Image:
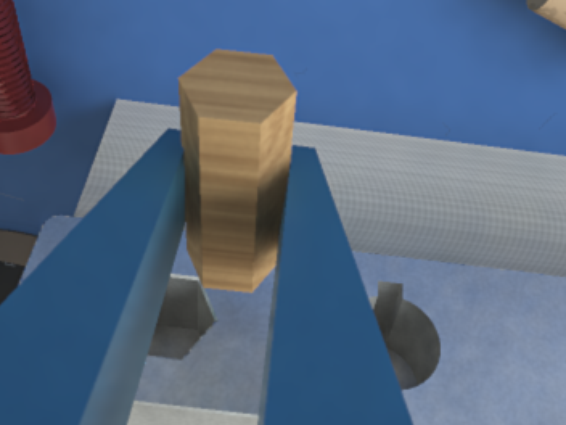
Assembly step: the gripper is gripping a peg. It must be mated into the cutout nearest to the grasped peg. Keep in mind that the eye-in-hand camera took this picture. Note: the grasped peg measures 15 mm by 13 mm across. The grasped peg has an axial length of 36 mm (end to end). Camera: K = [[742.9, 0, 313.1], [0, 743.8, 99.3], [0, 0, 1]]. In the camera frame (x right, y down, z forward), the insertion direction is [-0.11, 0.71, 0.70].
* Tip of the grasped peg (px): (233, 254)
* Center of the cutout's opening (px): (165, 313)
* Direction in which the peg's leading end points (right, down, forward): [-0.09, 0.73, 0.68]
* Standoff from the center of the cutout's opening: 14.3 mm
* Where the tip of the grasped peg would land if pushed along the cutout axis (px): (230, 301)
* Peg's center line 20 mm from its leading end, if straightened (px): (238, 174)
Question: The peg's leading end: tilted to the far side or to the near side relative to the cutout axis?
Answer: Near side
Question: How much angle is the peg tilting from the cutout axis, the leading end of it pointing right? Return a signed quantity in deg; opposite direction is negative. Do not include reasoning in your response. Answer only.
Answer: 1
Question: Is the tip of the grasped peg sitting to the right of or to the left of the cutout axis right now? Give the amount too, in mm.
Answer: 11.0 mm right
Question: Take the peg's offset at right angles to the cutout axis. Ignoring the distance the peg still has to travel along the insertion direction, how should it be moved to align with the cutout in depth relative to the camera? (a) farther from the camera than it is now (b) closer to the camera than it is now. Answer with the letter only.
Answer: b
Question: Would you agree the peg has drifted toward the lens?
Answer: No
